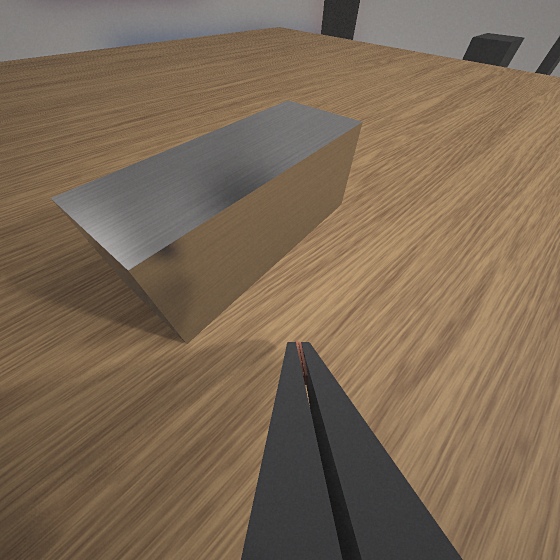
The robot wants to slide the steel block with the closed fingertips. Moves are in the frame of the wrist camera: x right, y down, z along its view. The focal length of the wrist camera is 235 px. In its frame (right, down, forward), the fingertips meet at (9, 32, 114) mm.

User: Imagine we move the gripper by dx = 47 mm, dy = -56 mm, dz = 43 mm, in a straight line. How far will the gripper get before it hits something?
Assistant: All the way

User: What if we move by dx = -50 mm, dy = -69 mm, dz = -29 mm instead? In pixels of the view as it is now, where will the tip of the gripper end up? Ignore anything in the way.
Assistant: (164, 176)

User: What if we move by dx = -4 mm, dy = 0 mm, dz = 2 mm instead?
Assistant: (289, 344)

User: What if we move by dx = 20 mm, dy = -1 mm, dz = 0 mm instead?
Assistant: (339, 342)
